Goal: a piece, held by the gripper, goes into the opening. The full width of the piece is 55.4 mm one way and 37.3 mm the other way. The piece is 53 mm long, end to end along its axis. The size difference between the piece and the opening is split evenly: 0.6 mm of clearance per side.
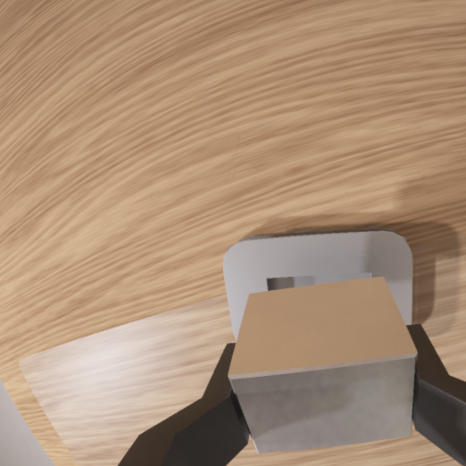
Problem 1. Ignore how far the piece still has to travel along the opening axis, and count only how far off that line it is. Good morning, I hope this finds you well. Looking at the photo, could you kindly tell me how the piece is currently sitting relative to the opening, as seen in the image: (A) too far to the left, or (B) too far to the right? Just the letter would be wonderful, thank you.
B
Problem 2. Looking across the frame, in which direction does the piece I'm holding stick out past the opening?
To the right.
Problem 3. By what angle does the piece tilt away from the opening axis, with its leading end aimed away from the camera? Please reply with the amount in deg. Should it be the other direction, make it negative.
-8.7
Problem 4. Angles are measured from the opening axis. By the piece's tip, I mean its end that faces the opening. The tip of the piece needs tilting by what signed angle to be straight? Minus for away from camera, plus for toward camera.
-8.7°
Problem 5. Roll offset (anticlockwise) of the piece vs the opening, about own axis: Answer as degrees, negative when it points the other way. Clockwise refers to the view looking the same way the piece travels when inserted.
2.7
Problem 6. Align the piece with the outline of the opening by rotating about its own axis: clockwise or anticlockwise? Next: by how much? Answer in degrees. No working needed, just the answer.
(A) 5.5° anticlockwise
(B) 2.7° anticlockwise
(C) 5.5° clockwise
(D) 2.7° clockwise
D
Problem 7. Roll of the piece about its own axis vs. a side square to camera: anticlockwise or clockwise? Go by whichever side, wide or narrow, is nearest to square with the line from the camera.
Anticlockwise
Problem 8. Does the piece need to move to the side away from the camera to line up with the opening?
Yes
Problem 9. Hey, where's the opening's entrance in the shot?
[320, 309]
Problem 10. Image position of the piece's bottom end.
[321, 322]
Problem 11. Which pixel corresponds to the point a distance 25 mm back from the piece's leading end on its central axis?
[324, 357]
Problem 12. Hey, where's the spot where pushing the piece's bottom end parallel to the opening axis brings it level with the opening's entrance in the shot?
[326, 292]
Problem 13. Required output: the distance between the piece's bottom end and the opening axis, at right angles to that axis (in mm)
10 mm
